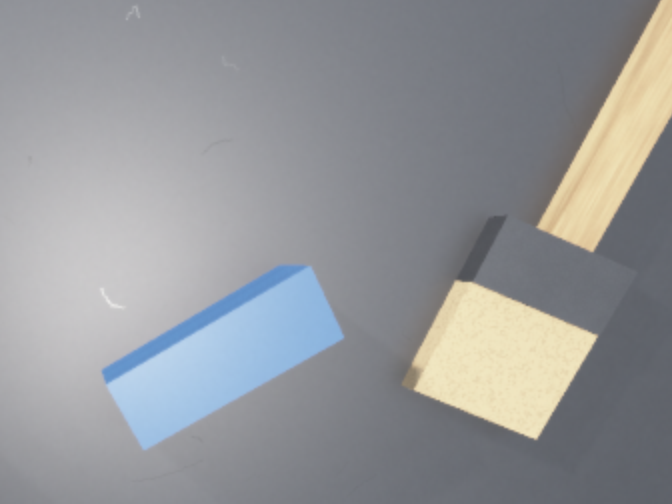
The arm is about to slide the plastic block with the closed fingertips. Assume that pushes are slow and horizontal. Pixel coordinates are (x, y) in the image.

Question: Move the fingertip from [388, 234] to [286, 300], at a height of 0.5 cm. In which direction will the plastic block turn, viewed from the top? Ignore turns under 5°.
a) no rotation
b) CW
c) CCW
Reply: a
